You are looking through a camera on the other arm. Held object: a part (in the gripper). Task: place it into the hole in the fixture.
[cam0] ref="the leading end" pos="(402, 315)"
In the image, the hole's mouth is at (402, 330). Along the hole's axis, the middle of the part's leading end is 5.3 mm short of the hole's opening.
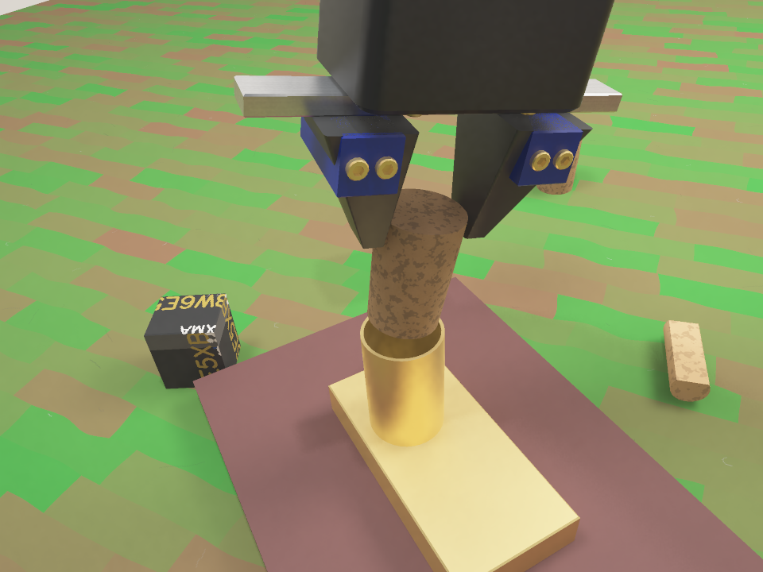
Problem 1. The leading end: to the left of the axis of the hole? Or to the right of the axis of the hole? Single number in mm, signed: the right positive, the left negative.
0.5

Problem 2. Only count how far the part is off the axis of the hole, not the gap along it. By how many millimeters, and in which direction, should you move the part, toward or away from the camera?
2.5 mm toward the camera

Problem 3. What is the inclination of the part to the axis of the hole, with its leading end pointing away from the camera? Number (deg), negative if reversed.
-2

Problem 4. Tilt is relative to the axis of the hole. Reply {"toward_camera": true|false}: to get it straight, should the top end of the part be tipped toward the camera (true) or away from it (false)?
{"toward_camera": true}

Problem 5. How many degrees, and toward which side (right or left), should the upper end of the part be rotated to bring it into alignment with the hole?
10° to the left

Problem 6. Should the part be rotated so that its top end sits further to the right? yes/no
no

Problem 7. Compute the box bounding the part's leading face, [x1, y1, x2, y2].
[367, 293, 438, 339]

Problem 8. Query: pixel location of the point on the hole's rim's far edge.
(401, 305)

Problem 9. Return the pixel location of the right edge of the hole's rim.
(441, 328)

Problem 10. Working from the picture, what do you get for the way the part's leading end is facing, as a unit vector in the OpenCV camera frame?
[-0.12, 0.80, 0.59]

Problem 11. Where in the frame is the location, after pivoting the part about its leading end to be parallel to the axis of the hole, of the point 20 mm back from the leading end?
(400, 271)

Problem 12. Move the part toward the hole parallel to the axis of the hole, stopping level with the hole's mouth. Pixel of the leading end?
(403, 326)
